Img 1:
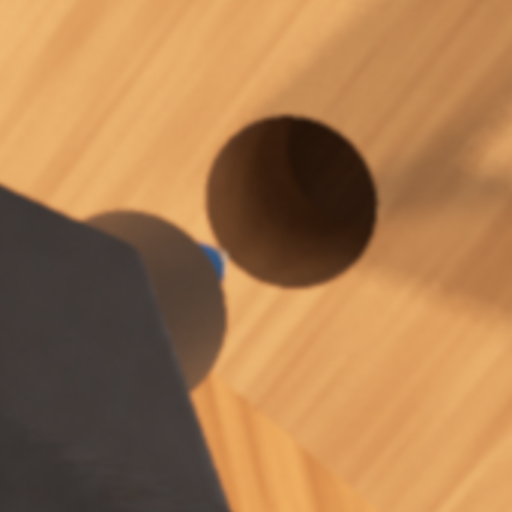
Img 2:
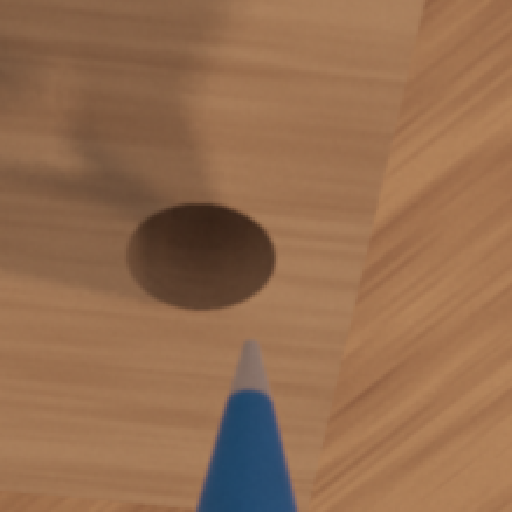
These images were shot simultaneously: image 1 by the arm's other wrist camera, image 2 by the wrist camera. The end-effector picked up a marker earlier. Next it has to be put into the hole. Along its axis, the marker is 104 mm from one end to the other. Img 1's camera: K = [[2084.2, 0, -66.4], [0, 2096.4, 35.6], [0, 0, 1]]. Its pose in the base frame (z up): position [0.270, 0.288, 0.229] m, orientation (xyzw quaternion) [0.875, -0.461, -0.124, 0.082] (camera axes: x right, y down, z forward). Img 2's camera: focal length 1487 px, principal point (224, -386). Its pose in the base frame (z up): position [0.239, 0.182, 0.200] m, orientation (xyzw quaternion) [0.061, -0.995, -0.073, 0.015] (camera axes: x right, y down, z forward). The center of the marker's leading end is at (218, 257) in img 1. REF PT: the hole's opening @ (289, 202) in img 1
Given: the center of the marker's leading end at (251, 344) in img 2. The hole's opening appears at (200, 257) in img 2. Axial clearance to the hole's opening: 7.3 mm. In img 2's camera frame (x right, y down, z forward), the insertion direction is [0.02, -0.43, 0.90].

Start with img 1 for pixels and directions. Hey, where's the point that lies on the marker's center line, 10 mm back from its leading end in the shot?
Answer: (180, 280)
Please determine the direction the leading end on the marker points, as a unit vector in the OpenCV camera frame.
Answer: [0.38, -0.05, 0.92]
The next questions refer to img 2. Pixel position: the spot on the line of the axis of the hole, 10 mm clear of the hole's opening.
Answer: (197, 360)
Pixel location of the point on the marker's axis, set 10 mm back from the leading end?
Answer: (248, 460)
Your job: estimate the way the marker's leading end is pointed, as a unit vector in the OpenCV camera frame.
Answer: [0.04, -0.45, 0.89]
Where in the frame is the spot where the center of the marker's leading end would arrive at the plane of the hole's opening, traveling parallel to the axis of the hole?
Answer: (251, 271)
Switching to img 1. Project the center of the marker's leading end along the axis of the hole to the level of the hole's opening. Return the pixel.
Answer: (243, 240)
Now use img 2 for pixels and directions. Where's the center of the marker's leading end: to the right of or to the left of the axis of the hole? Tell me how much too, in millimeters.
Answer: Right, 4 mm
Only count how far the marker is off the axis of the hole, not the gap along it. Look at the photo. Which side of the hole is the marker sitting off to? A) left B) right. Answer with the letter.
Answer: B
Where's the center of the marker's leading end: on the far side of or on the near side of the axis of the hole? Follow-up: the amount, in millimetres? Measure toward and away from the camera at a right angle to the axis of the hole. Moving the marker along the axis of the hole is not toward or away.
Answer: Far side, 2 mm
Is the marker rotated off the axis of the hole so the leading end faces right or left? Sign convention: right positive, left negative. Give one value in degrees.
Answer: +1
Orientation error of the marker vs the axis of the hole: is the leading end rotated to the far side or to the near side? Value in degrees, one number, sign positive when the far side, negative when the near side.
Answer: -1
